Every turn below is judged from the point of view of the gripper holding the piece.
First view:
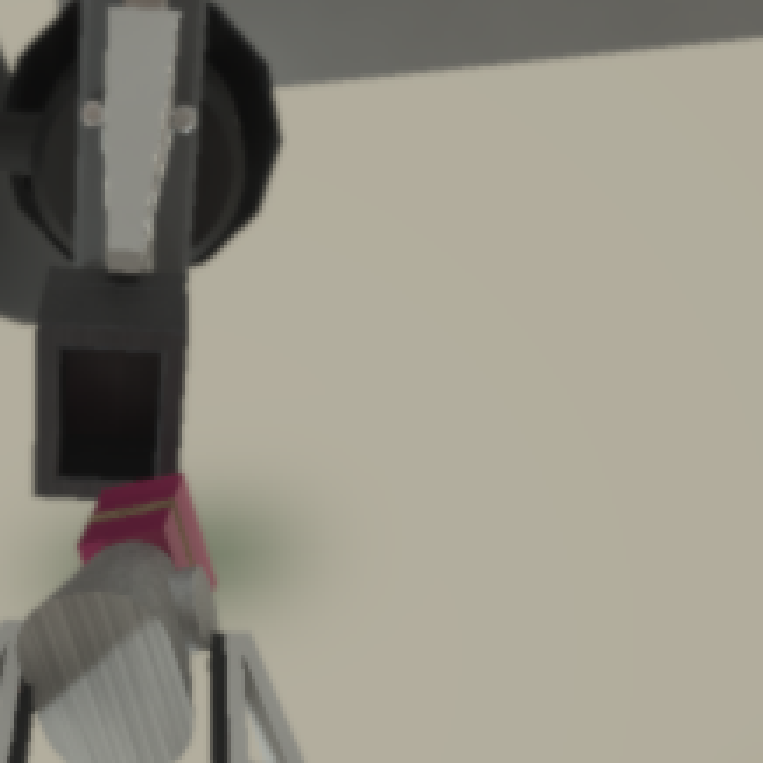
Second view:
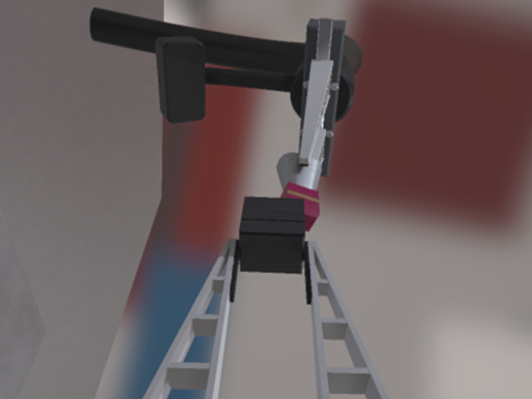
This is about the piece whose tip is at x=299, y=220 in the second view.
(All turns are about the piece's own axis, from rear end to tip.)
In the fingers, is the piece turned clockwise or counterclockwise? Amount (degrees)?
19 deg counterclockwise
